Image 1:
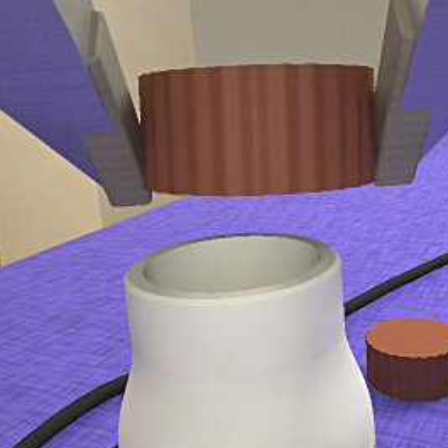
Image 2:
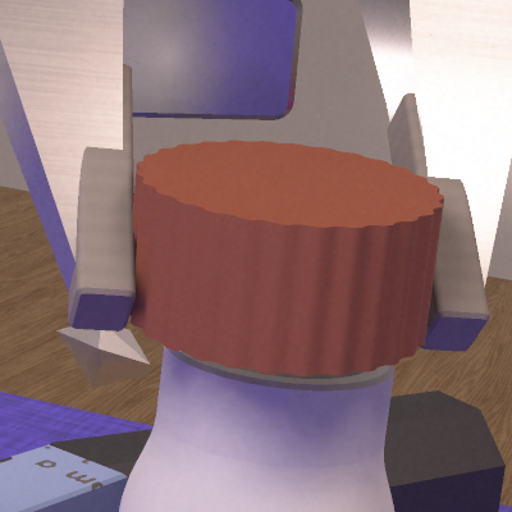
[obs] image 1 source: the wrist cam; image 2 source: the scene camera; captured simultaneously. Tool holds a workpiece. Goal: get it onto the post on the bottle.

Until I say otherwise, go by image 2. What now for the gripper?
Tilt the workpiece's rear end 6 deg away from the camera, pivoting on its leading end. Move the workpiece 1 mm right and 15 mm away from the camera. Then guide it straight on.
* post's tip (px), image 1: (232, 260)
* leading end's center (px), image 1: (260, 182)
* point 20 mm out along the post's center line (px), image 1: (220, 121)
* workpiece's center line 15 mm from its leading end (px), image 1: (256, 89)
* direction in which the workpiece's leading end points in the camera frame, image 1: [0.03, 0.99, 0.11]
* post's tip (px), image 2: (280, 348)
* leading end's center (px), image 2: (275, 316)
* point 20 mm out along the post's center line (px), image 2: (299, 202)
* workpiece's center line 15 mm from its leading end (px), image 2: (288, 199)
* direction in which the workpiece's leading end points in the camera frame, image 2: [-0.10, 0.96, 0.25]
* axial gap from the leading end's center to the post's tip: 8 mm
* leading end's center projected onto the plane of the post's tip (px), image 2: (267, 380)
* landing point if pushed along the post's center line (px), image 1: (264, 231)
